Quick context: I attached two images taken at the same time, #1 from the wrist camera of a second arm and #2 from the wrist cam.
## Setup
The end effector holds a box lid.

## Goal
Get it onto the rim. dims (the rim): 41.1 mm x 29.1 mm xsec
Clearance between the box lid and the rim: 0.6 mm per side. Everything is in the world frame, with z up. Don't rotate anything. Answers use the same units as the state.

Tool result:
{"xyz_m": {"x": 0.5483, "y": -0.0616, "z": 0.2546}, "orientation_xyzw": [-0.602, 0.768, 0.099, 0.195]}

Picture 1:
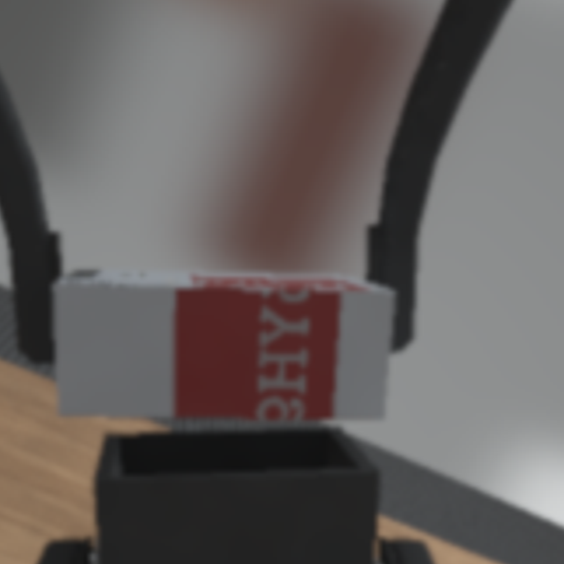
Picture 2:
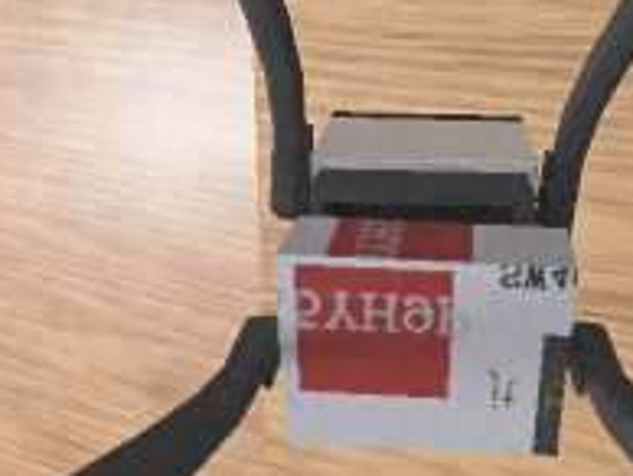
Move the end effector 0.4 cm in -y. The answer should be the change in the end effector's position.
{"x": 0.0000, "y": -0.0040, "z": 0.0000}
